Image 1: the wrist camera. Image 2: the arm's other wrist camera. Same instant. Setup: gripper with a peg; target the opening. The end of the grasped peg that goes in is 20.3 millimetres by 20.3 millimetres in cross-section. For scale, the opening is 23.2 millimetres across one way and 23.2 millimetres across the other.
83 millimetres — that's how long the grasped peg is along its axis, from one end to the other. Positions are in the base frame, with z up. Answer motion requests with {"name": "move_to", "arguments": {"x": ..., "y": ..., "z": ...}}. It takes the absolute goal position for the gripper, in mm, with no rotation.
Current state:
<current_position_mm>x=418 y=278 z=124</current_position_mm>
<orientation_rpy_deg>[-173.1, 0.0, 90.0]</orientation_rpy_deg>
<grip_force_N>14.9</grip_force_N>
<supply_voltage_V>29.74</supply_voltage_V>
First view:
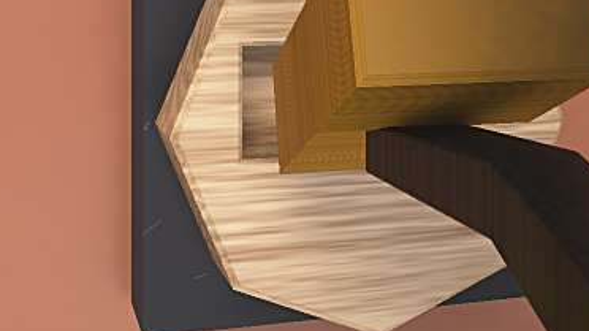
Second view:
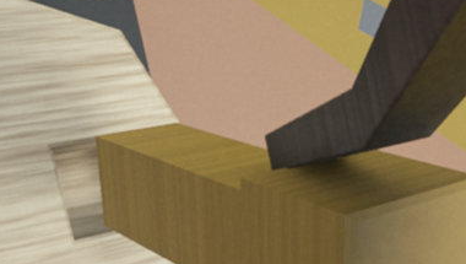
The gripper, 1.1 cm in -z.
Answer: {"name": "move_to", "arguments": {"x": 418, "y": 278, "z": 113}}
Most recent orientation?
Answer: [-173.1, 0.0, 90.0]
